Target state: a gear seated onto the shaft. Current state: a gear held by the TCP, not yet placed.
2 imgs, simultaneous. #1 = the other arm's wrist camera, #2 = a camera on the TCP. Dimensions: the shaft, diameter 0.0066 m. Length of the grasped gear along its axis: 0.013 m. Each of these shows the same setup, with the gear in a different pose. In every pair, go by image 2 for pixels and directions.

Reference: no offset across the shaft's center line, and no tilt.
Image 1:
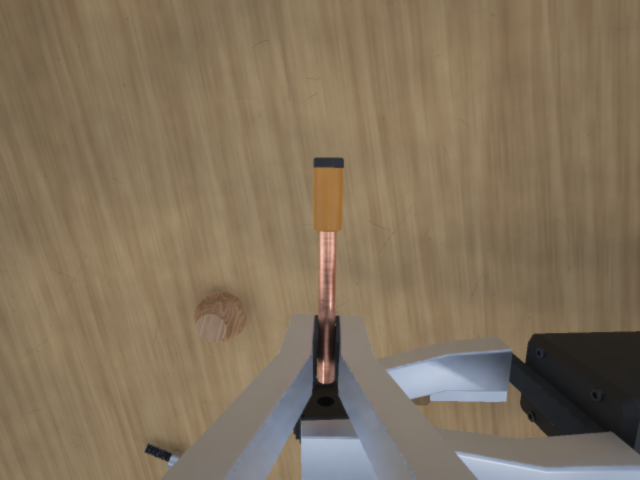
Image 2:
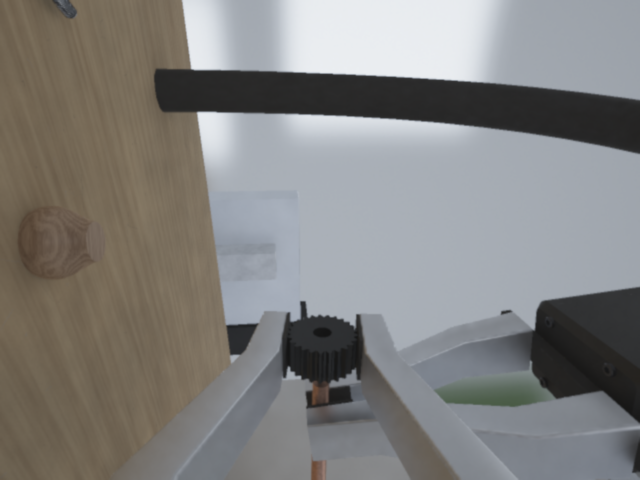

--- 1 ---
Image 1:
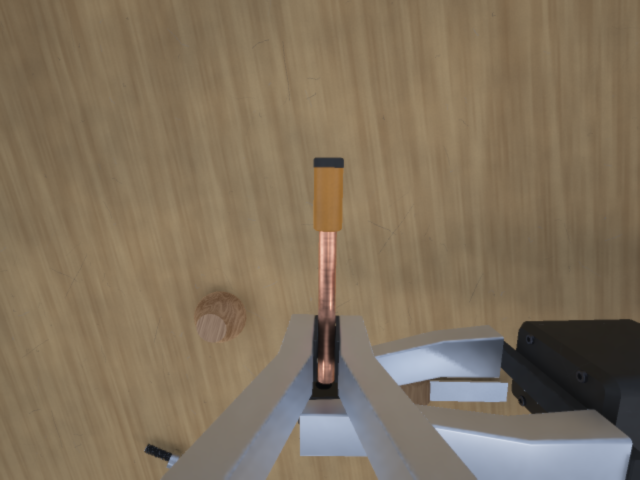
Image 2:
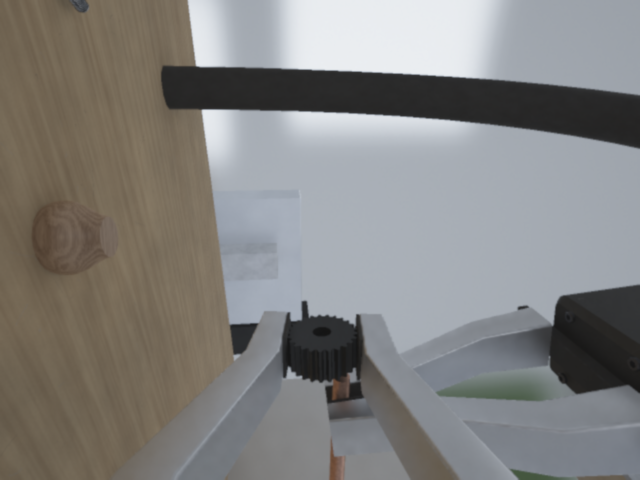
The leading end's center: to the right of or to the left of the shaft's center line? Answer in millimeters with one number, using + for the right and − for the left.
-7.6

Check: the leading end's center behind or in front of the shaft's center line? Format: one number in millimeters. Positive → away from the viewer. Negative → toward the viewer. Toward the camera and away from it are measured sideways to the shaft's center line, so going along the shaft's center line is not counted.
0.1

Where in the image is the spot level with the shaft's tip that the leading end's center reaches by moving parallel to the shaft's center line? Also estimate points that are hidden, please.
[322, 375]

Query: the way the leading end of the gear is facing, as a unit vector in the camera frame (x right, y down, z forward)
[0.02, 0.94, 0.33]
